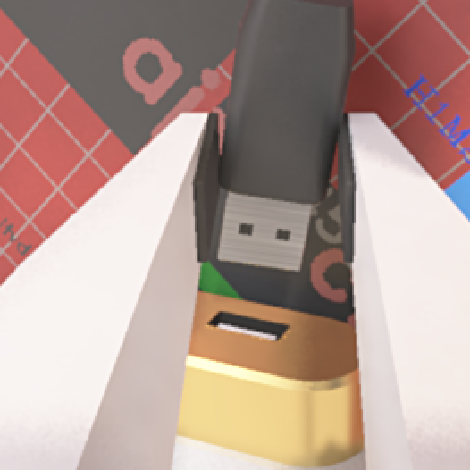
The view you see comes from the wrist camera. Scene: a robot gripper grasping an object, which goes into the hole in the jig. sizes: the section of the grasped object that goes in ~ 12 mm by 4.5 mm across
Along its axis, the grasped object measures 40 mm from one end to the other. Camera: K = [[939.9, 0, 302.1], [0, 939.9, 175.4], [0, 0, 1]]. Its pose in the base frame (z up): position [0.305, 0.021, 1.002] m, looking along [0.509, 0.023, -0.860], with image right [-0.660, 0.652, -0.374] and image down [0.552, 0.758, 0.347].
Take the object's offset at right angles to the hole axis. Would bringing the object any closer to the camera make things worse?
Yes

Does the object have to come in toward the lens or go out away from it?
out

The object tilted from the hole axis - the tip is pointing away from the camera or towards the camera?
Away

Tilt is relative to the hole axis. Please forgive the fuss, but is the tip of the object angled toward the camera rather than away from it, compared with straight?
No

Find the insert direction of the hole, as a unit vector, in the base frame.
[0.70, 0.71, 0.00]

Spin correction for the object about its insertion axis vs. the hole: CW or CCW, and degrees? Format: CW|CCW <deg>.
CW 22

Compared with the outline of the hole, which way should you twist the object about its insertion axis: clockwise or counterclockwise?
Twist it clockwise.

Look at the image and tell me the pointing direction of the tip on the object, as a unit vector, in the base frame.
[0.82, 0.58, 0.01]

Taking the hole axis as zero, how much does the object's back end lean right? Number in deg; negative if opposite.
+9

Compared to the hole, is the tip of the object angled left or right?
Left.

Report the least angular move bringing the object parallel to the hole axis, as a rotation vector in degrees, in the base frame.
[0, 0, 10]
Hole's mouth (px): [248, 325]
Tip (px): [259, 258]
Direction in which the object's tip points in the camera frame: [-0.17, 0.89, 0.42]
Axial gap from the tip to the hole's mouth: 0.0137 m
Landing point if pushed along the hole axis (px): [260, 338]
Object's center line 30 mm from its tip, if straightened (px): [256, 58]
